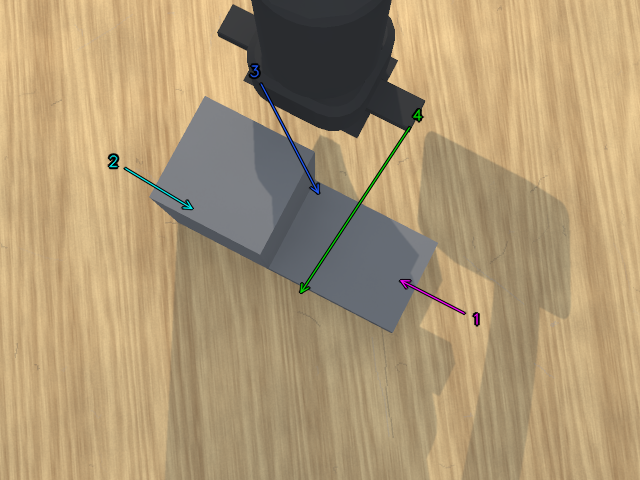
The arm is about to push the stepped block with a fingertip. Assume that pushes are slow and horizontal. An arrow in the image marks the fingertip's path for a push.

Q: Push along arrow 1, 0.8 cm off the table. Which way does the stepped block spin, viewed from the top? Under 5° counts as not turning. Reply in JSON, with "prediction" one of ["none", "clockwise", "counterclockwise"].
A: {"prediction": "none"}
